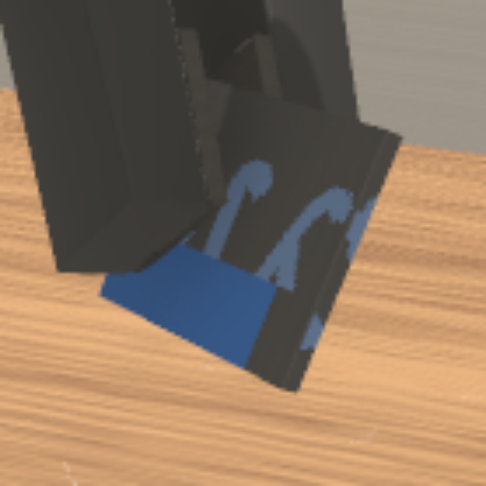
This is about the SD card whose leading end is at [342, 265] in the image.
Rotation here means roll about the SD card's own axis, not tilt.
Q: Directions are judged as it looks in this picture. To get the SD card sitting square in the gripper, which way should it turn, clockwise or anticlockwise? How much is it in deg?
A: 16° anticlockwise

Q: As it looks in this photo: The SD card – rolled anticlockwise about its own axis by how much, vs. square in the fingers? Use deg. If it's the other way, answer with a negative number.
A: -16

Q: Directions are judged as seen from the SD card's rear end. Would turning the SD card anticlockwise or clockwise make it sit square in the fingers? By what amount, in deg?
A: 16° clockwise

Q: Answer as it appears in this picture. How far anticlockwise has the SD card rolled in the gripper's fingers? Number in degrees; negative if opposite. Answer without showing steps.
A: -16
